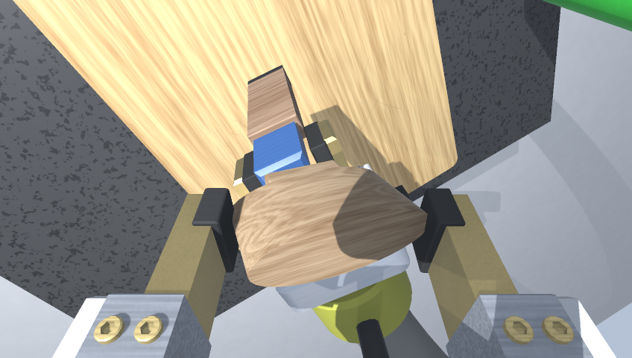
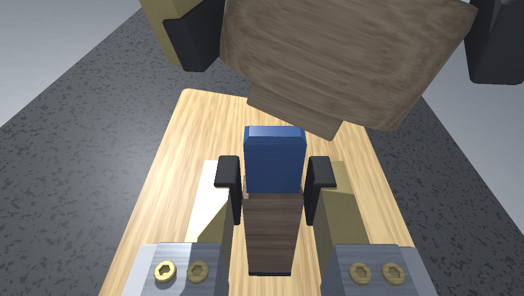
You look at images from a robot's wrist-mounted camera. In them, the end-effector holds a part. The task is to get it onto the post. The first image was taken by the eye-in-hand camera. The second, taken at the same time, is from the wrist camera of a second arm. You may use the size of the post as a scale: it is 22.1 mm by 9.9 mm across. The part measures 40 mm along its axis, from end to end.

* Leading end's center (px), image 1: (301, 184)
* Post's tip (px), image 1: (283, 173)
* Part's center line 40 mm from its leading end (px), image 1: (348, 246)
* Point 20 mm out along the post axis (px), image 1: (288, 203)
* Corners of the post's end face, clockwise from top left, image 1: (260, 176), (300, 158), (306, 169), (267, 186)
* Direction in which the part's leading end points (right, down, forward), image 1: [-0.37, -0.43, 0.83]
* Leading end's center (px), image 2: (294, 111)
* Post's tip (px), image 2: (274, 130)
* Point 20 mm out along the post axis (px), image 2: (276, 80)
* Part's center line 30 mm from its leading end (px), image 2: (333, 12)
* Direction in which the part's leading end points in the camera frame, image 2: [-0.24, 0.72, 0.65]
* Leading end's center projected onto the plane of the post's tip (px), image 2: (292, 134)
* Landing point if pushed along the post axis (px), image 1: (298, 170)
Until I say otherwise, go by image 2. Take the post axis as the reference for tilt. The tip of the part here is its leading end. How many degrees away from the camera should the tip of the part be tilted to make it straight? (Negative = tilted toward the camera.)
4°
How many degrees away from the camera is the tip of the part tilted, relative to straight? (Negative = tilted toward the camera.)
-4°
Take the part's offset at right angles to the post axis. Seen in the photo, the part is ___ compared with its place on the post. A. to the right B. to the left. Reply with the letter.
A
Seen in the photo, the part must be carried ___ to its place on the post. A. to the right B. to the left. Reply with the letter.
B
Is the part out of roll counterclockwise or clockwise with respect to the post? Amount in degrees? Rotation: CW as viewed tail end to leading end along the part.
Clockwise, 22 deg
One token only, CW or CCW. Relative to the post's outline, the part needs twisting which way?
CCW
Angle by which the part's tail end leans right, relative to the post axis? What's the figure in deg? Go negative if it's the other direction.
+14
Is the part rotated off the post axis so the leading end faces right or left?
Left
